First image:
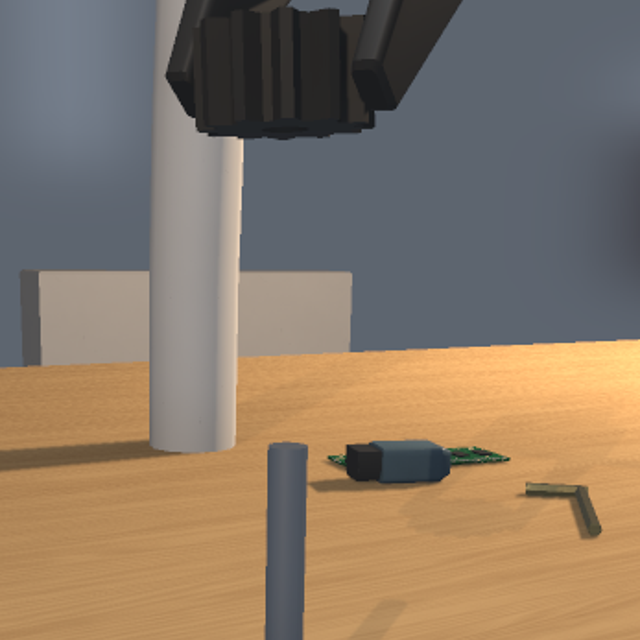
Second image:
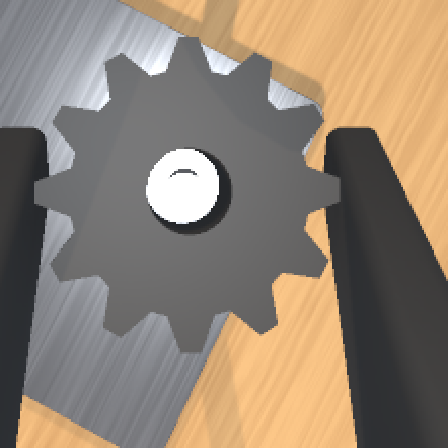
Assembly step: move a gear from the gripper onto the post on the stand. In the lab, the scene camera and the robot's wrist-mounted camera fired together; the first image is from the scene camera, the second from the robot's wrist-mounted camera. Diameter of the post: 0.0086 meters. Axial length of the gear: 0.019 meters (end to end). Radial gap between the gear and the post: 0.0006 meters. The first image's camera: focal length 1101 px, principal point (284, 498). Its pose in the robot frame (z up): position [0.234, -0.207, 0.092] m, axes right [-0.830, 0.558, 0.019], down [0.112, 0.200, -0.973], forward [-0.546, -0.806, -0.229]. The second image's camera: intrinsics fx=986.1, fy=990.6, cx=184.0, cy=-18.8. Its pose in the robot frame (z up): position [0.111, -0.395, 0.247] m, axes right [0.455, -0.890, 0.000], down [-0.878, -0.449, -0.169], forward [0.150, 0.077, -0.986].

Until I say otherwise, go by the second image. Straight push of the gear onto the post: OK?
Not yet. Tilt the gear's back end 3 degrees left, pivoting on its leading end. Shift the gear 4.1 mm down in the image. Then slide it straight on.
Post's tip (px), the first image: (287, 445)
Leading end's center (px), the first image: (285, 129)
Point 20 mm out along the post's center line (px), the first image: (289, 352)
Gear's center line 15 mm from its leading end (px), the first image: (283, 49)
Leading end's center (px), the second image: (182, 185)
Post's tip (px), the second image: (184, 195)
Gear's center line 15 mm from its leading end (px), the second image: (187, 189)
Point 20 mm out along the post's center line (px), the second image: (184, 200)
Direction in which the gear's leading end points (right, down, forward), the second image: [-0.05, 0.17, 0.98]
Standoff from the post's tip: 64.2 mm
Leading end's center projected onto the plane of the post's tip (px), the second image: (182, 174)
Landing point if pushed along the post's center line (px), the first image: (279, 448)

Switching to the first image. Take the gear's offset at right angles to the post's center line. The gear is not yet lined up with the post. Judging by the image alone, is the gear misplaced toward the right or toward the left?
Toward the left

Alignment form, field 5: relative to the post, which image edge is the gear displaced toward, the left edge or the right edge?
Left edge
